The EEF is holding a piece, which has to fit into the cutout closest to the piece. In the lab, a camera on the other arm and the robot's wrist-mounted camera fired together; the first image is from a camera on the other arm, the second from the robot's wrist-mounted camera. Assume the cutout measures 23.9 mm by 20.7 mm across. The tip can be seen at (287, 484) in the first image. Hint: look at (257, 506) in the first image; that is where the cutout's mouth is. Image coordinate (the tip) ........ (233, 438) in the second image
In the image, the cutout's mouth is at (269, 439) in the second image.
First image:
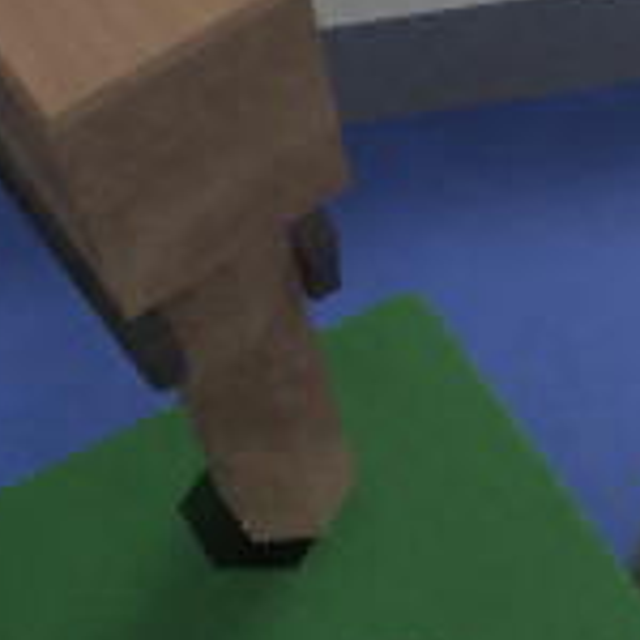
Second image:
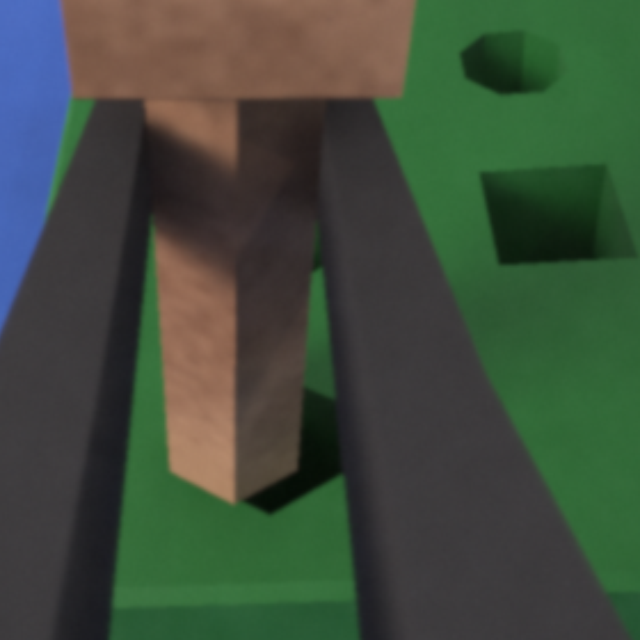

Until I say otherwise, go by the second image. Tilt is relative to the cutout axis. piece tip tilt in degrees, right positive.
-6

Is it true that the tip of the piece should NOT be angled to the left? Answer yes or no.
yes

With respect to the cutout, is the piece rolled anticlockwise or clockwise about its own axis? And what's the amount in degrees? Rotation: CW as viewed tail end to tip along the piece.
Anticlockwise, 2°

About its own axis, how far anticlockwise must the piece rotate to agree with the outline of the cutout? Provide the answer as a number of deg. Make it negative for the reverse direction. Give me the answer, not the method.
-2

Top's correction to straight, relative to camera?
2° away from the camera.

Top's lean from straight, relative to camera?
2° toward the camera.
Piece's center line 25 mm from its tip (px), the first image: (257, 400)
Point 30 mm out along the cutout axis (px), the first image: (243, 398)
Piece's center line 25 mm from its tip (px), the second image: (233, 331)
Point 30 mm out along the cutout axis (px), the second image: (249, 305)
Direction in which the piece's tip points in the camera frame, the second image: [0.00, 0.74, 0.68]
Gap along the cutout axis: 1.3 mm
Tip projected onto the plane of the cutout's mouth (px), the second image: (234, 443)
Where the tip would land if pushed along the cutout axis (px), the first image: (287, 489)

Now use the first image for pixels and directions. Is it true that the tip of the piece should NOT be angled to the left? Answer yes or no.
no

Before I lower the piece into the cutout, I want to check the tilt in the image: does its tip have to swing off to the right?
No

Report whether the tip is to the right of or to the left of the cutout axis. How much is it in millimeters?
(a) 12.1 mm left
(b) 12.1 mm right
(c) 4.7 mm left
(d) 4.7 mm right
d
